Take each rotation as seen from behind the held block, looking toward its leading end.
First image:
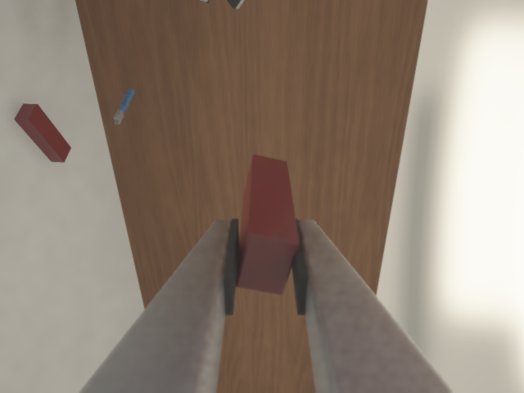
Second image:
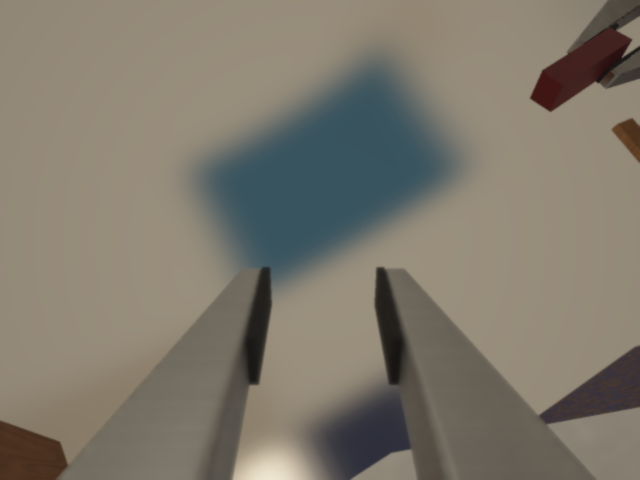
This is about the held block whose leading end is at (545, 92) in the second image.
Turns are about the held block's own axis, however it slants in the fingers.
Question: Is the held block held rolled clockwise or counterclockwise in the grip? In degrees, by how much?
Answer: Clockwise, 12.4°

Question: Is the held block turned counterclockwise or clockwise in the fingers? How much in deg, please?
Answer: Clockwise, 12.4°
